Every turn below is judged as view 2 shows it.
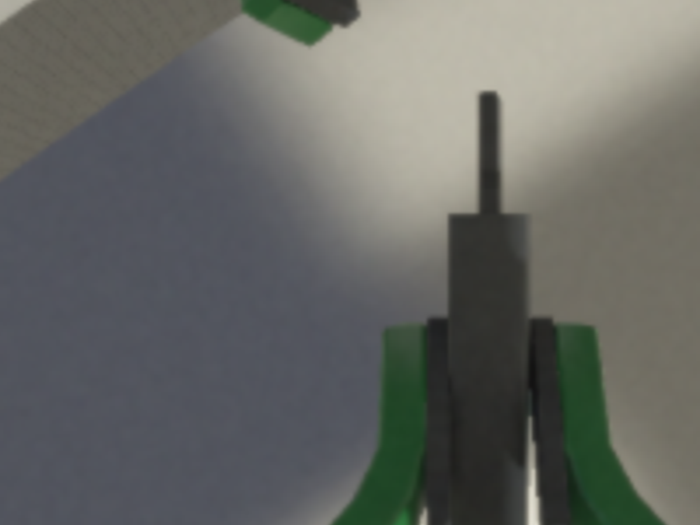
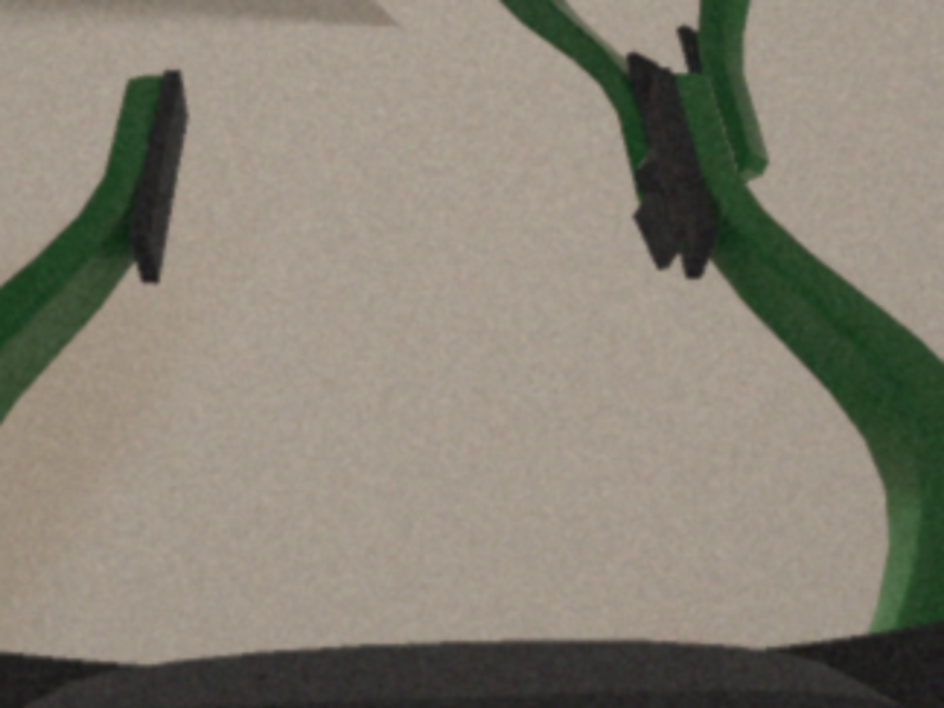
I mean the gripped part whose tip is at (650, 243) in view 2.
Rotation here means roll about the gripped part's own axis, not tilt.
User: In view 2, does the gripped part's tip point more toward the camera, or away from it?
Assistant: Toward
